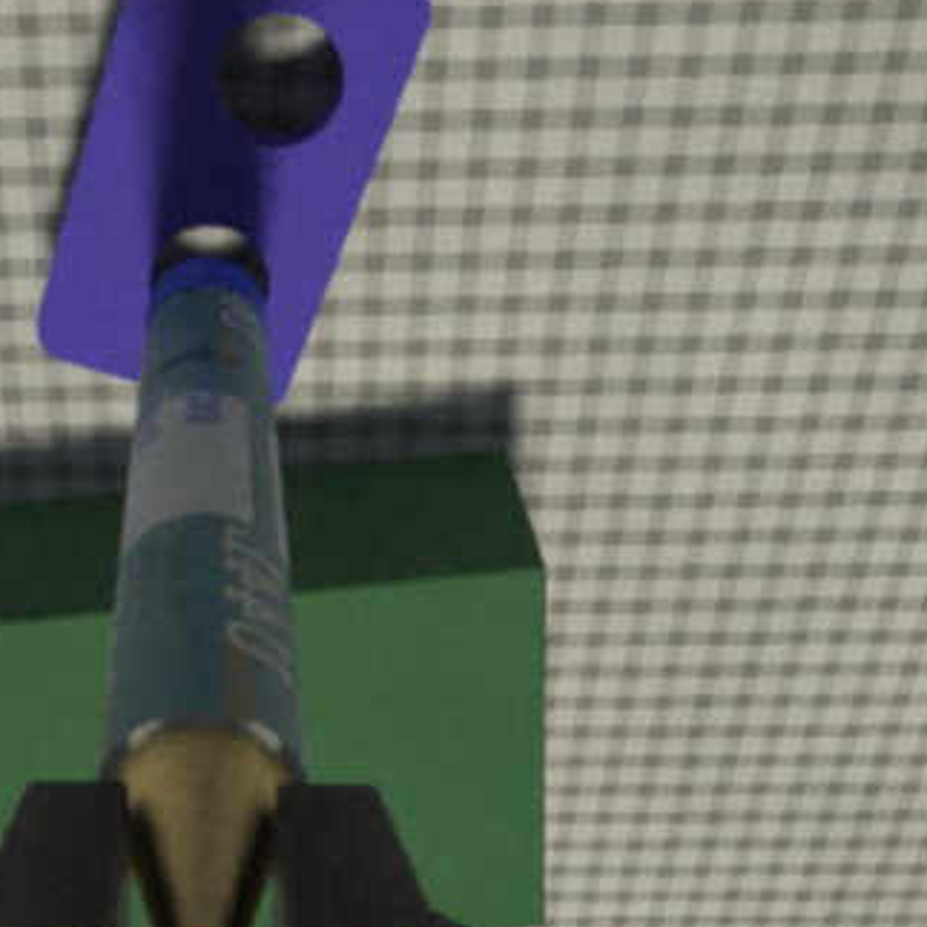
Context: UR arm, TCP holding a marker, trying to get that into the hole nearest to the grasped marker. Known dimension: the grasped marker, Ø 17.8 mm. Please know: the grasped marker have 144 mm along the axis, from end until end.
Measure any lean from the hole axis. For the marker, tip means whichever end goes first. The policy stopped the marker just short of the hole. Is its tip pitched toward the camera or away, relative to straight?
Its tip is pitched away from the camera.
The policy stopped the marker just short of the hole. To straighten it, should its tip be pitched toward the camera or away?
Its tip should be pitched toward the camera.
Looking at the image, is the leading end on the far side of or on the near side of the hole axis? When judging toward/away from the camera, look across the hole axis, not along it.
far side
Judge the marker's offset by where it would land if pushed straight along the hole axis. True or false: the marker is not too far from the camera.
False
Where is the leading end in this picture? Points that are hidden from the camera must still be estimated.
(205, 312)
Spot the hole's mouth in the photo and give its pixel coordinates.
(209, 285)
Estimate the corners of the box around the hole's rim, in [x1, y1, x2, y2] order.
[148, 227, 269, 341]
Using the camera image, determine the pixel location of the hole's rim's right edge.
(270, 284)
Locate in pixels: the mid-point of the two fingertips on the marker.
(201, 876)
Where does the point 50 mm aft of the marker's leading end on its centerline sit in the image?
(204, 450)
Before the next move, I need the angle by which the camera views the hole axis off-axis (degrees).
22.6°
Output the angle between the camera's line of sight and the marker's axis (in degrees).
19.5°
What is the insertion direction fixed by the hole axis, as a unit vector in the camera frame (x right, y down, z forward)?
[0.01, -0.55, 0.83]
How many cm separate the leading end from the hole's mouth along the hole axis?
0.81 cm
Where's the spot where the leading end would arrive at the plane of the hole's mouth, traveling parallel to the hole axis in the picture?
(205, 291)
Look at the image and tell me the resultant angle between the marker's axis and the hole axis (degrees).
4.1°
